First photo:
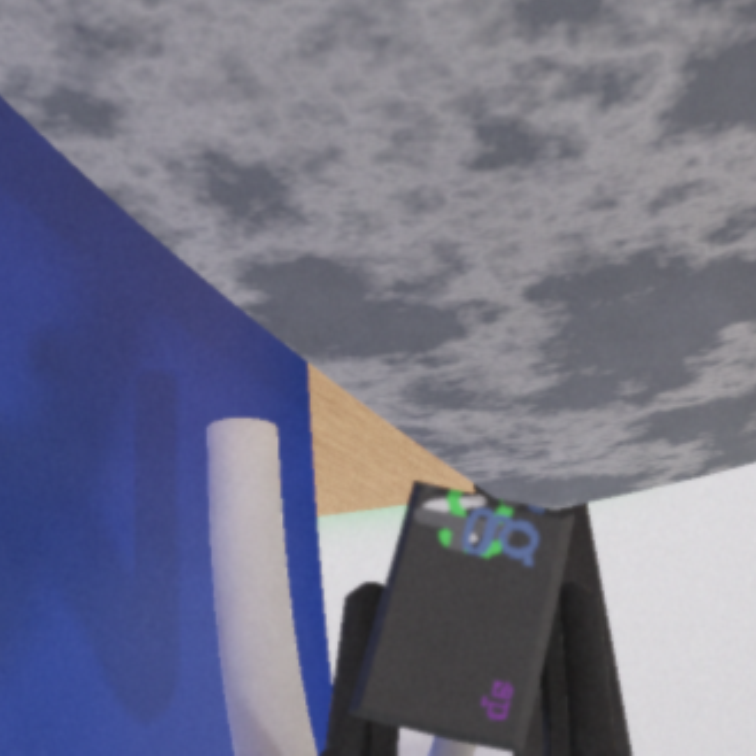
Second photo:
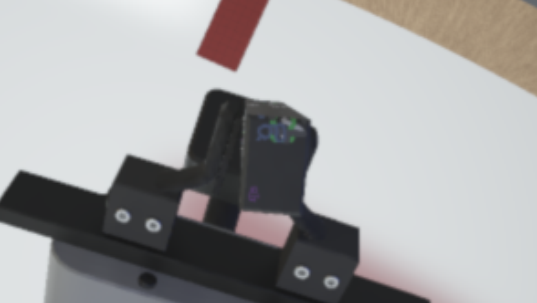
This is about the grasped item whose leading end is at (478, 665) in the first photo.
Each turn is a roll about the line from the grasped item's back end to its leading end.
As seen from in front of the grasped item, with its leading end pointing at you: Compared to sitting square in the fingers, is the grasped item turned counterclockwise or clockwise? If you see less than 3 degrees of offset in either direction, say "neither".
counterclockwise
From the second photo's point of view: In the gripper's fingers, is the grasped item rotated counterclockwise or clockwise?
counterclockwise
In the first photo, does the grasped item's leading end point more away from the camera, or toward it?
away
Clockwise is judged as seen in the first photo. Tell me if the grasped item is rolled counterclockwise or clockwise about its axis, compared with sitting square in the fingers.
clockwise
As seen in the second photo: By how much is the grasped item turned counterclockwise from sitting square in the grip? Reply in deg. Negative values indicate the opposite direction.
13
